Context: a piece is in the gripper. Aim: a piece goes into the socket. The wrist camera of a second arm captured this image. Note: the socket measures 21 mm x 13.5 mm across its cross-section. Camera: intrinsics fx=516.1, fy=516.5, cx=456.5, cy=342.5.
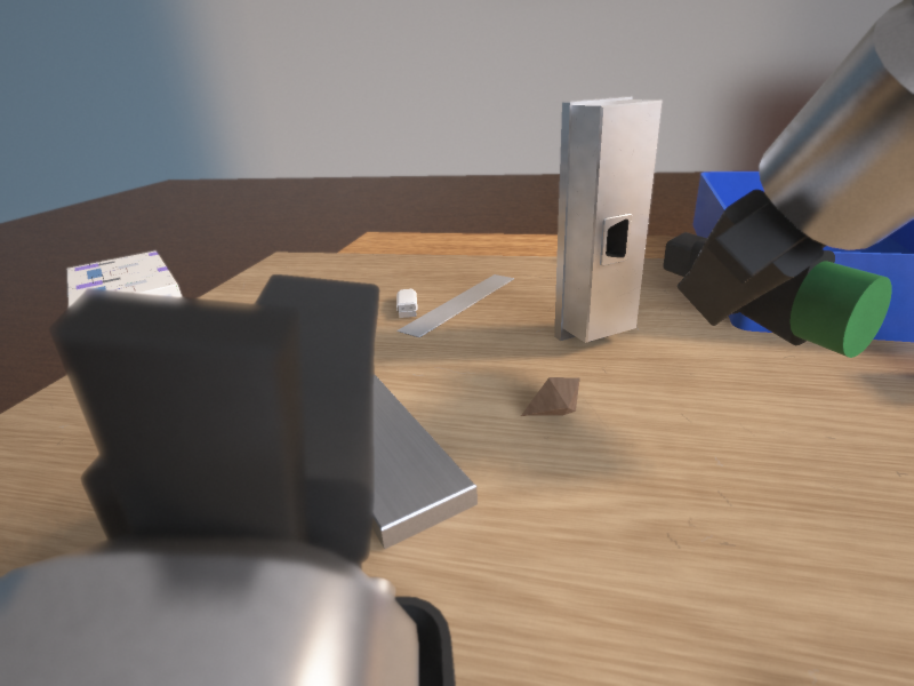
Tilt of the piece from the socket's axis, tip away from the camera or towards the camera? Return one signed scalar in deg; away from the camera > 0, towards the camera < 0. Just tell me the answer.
0
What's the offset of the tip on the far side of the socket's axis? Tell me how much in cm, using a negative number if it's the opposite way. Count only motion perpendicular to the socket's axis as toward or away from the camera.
+1.36
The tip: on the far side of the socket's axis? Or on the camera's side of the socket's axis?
far side
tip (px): [673, 253]
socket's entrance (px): [617, 240]
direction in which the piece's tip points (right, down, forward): [-0.42, -0.40, 0.82]
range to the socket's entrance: 28.6 cm
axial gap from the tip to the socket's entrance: 2.58 cm
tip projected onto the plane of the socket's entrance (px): [637, 241]
